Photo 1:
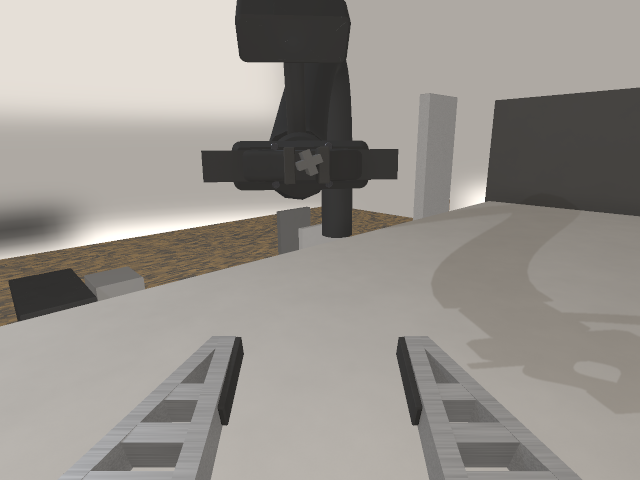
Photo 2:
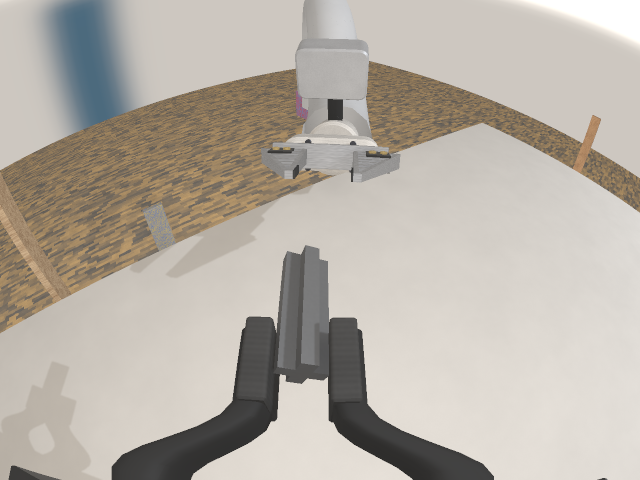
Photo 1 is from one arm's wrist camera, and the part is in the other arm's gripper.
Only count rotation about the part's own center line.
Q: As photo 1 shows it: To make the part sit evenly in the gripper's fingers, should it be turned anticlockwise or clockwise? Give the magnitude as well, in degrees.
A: Clockwise, 20°
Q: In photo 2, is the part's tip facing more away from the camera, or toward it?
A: Away
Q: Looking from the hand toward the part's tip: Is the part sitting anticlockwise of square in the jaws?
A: No
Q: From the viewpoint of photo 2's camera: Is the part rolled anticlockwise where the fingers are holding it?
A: No
